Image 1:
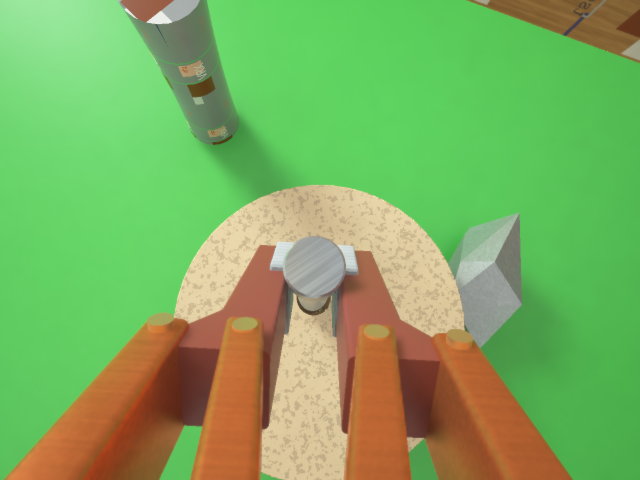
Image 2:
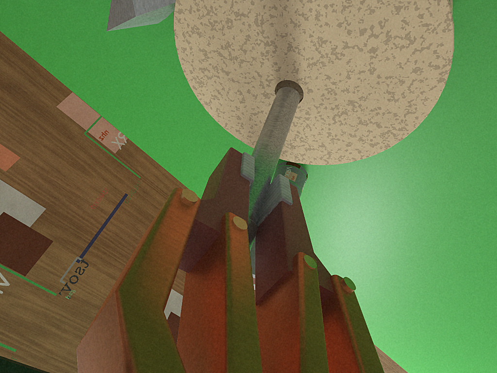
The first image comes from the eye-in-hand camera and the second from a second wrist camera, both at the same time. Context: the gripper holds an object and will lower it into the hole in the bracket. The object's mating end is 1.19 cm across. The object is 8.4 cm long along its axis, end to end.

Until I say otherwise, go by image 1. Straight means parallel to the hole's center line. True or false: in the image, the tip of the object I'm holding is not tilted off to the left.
True
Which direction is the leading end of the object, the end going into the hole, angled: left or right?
right
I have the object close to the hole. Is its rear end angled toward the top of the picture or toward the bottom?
Top
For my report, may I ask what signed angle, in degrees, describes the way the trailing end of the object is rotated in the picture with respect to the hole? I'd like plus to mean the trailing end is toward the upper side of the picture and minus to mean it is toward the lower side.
+4°
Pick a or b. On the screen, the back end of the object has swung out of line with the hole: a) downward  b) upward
b
